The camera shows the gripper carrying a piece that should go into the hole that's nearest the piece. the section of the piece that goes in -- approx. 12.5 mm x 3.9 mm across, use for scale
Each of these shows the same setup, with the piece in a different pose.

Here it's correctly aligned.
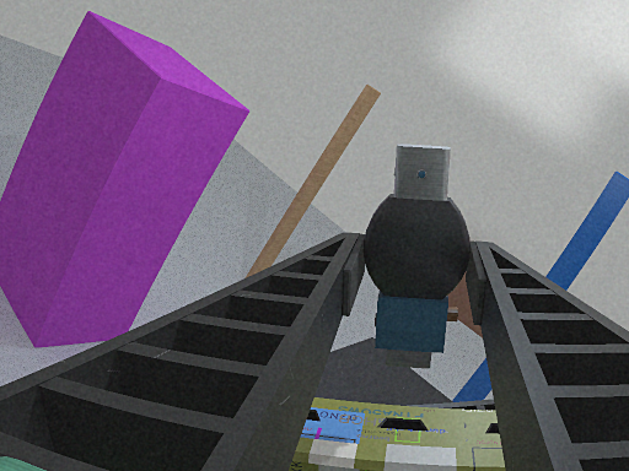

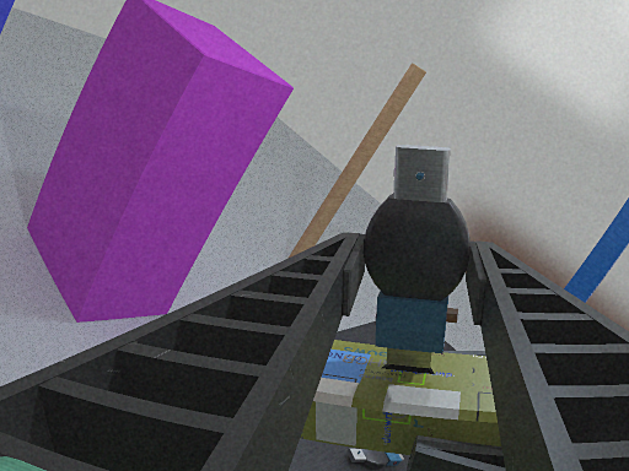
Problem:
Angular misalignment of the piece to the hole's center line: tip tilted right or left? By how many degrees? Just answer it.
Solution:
0°
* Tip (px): (409, 362)
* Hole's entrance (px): (409, 366)
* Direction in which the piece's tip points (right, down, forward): [-0.05, 0.99, 0.15]

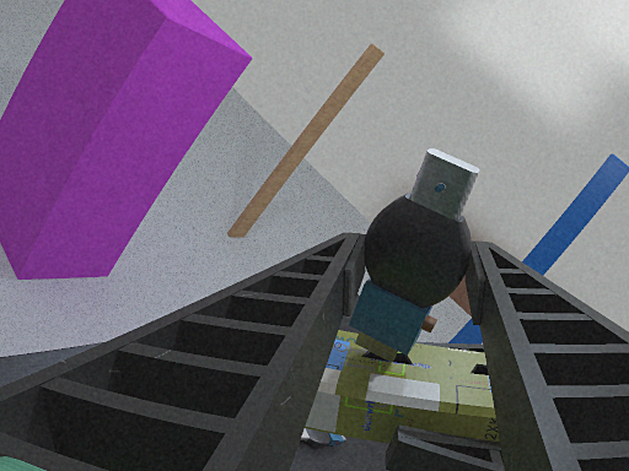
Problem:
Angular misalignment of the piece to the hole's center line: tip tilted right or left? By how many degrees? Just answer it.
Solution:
Left, 11°
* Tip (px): (376, 350)
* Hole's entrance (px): (388, 355)
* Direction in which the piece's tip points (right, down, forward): [-0.32, 0.90, 0.30]
